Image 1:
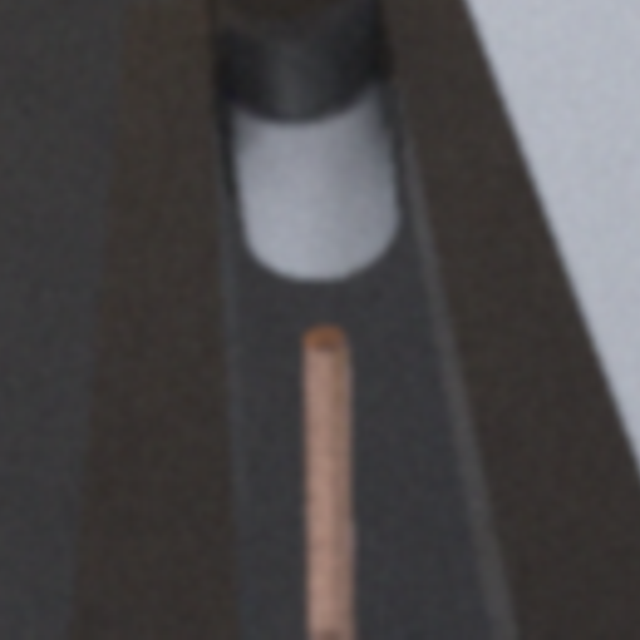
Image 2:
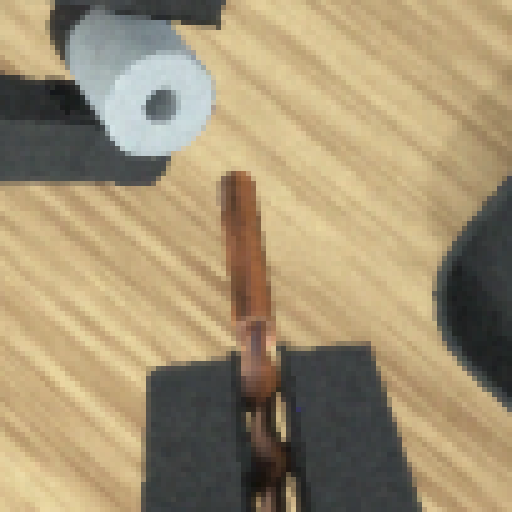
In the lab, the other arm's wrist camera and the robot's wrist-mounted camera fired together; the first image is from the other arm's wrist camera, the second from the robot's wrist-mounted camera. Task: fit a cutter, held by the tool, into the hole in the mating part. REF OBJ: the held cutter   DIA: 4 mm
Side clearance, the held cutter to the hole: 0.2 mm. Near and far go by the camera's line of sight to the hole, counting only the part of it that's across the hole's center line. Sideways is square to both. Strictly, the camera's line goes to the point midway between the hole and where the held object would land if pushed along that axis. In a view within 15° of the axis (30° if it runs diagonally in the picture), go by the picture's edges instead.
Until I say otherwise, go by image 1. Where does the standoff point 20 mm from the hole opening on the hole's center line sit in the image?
[345, 408]
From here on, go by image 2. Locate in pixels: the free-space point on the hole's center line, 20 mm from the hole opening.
[227, 196]
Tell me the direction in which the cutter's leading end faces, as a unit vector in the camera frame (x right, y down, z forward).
[-0.06, -0.34, 0.94]
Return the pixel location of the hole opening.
[162, 106]
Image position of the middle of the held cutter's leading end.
[236, 184]
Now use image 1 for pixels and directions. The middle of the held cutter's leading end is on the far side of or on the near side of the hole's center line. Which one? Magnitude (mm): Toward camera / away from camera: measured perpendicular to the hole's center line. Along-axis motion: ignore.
far side, 3 mm
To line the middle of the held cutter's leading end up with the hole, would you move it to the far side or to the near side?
near side
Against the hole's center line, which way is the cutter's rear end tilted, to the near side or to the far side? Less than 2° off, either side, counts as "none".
near side
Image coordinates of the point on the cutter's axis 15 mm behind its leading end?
[328, 501]
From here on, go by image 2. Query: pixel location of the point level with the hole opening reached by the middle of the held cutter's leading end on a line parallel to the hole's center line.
[186, 118]
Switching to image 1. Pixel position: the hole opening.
[321, 225]
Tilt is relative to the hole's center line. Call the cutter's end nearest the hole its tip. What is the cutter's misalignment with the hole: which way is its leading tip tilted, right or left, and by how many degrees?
Right, 6.6 degrees
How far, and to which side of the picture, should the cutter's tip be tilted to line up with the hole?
6.6° to the left
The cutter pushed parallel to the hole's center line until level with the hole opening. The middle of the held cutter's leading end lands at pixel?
[307, 198]
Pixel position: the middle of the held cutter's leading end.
[325, 336]
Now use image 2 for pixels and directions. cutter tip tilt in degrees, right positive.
15.5
